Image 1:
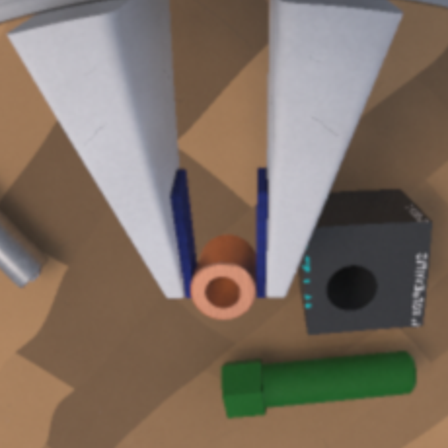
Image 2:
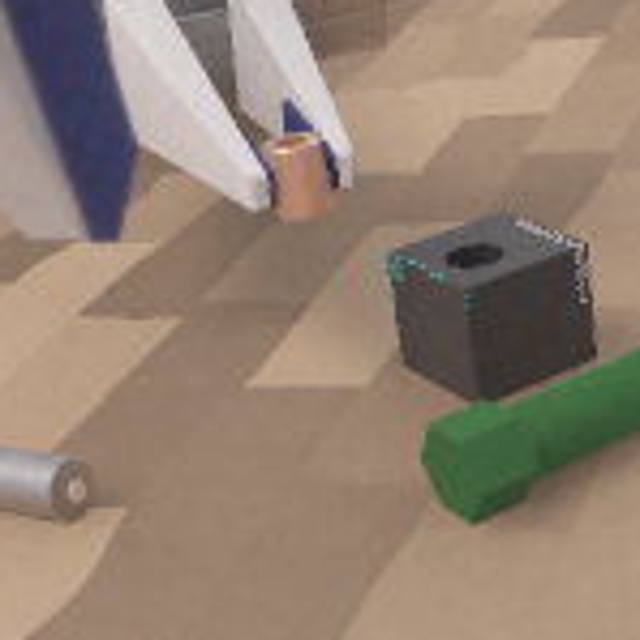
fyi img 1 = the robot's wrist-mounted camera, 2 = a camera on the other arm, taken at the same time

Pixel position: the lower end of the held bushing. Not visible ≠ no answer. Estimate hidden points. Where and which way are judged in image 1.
(228, 261)
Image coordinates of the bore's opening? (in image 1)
(352, 288)
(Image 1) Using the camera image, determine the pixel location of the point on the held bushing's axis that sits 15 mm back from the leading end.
(223, 291)
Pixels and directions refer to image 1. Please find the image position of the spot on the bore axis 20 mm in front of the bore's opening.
(366, 329)
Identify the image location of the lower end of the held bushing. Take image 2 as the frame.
(306, 209)
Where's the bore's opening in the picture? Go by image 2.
(474, 255)
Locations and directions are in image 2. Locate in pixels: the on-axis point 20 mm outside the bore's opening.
(463, 172)
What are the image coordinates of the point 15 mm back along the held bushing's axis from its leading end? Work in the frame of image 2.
(292, 144)
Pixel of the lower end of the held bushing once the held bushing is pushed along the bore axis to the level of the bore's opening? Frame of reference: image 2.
(319, 275)
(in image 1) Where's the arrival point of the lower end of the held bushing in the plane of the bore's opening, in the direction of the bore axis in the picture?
(231, 234)
